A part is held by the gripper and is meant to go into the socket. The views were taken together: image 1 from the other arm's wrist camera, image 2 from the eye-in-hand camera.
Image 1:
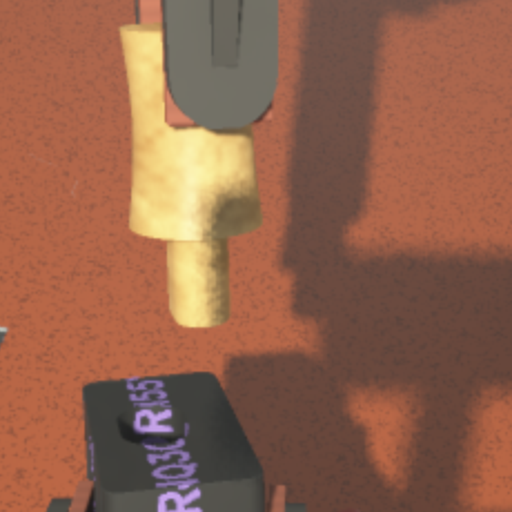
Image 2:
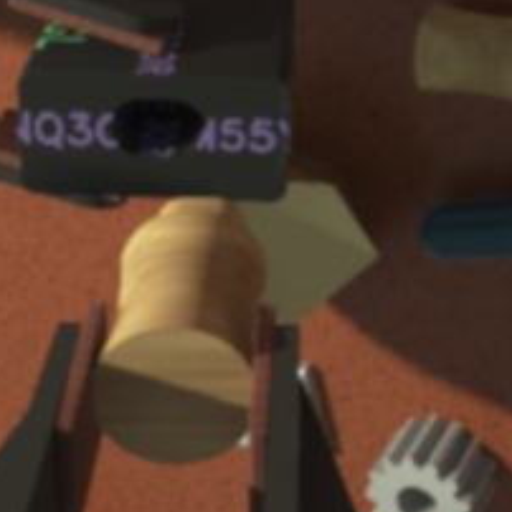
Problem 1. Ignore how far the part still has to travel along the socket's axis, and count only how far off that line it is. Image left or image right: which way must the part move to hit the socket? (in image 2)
Image left
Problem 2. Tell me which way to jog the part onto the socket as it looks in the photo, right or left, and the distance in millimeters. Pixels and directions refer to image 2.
Left, 9.2 millimeters
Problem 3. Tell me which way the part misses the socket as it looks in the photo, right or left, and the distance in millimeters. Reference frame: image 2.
Right, 9.2 millimeters
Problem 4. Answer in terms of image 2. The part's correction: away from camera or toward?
Toward the camera.
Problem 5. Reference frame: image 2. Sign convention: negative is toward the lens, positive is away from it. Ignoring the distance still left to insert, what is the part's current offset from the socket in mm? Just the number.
6.6
